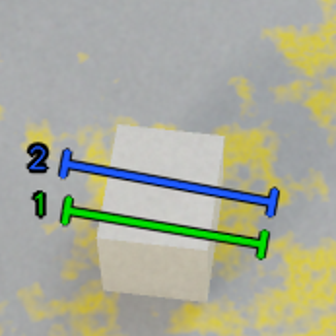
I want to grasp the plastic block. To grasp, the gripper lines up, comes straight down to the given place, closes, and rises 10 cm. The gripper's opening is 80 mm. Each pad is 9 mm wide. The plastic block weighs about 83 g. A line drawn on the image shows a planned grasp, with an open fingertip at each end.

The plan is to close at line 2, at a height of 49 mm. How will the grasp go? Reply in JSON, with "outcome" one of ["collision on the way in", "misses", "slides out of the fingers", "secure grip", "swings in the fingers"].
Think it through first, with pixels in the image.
Open fingertips: [65, 163] and [272, 202]
Way in: clear.
Between the pads: nothing. They close 6 mm short of it.
Answer: {"outcome": "misses"}
